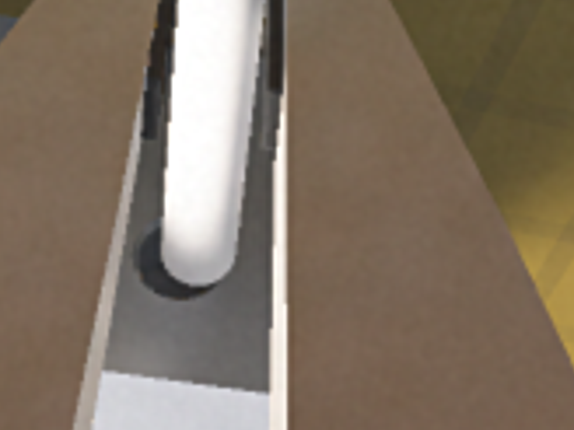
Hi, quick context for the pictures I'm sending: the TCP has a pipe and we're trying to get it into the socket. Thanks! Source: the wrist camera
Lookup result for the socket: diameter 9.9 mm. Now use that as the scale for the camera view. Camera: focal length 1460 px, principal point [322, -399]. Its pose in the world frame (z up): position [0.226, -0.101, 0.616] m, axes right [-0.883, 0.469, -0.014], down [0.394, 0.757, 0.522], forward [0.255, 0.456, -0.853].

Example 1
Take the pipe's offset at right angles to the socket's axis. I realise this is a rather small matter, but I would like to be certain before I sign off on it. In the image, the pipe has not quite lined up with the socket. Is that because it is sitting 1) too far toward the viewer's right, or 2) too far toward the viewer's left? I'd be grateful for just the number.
1
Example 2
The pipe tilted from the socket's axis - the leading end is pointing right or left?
Right
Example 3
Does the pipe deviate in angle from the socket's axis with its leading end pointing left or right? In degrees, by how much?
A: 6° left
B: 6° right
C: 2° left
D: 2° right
B
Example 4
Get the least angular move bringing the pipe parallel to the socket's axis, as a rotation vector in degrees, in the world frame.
[0, 0, -7]
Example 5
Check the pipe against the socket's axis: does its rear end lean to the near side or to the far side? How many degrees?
Near side, 1°
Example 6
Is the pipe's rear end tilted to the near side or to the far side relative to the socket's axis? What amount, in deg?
Near side, 1°
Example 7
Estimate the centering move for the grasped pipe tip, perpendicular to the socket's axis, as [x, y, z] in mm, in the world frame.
[1.6, -1.4, -0.5]
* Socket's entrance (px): [178, 256]
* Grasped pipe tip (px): [198, 250]
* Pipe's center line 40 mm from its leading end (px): [220, 24]
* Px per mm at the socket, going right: 8.1
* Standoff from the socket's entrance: 2.4 mm
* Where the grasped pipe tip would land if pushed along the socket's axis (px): [195, 262]
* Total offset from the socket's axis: 2.2 mm
